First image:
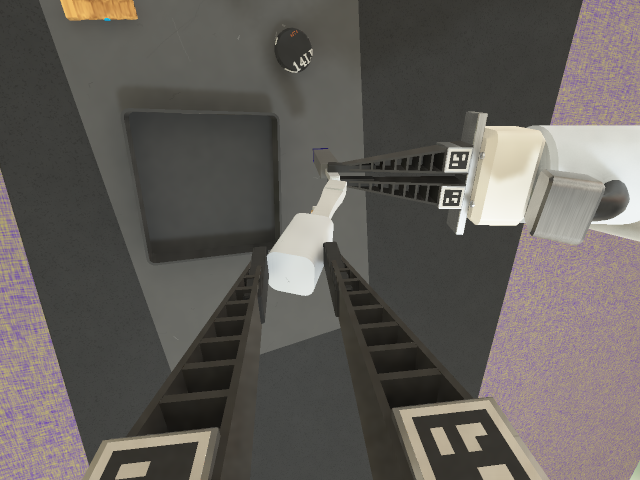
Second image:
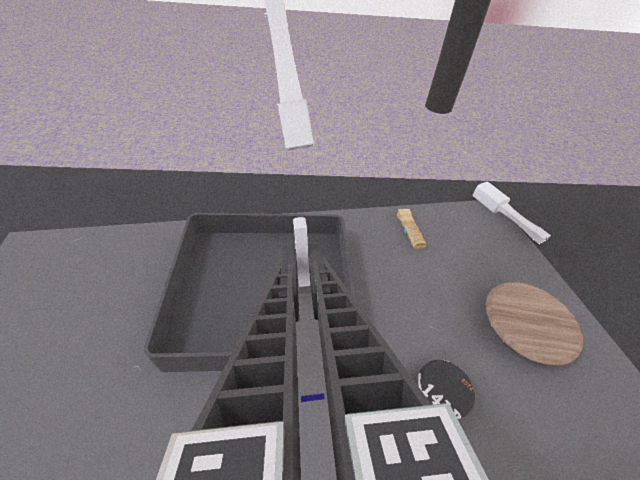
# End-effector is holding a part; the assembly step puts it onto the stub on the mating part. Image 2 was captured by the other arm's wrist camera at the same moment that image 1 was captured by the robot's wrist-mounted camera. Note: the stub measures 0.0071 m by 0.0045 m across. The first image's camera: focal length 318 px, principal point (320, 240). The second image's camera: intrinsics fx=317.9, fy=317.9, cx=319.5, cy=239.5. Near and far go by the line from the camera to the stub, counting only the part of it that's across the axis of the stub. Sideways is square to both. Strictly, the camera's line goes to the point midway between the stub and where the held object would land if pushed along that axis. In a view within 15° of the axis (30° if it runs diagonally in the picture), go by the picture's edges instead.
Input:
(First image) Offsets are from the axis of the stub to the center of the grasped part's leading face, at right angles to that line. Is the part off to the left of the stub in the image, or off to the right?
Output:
It's off to the left.
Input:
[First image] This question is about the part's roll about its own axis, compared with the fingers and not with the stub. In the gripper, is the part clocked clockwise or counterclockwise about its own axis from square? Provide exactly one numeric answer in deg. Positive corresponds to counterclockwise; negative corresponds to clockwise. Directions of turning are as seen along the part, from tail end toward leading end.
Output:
-3
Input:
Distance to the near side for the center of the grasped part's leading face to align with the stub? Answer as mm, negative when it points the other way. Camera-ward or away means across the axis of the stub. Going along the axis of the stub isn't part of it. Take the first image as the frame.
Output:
-3
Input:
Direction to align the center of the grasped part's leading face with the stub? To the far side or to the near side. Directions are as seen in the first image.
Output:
far side
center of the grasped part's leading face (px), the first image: (337, 186)
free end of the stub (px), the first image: (335, 179)
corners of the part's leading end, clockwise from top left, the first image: (328, 178), (347, 181), (345, 194), (328, 192)
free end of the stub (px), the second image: (299, 220)
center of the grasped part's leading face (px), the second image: (300, 147)
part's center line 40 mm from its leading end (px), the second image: (276, 12)
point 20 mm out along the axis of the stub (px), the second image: (296, 168)
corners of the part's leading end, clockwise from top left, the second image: (285, 148), (313, 143), (314, 146), (289, 150)
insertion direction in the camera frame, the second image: [0.03, 0.84, 0.54]
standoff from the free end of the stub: 26 mm
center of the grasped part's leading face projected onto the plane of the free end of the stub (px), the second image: (304, 217)
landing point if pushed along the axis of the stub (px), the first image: (331, 177)
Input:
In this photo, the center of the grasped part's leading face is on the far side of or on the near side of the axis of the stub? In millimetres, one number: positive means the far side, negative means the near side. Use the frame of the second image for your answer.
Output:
2
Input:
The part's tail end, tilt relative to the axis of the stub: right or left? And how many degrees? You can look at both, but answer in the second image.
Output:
left, 7°
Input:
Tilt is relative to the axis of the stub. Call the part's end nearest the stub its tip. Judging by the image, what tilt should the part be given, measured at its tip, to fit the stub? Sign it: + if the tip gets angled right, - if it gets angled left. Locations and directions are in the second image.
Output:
-7°
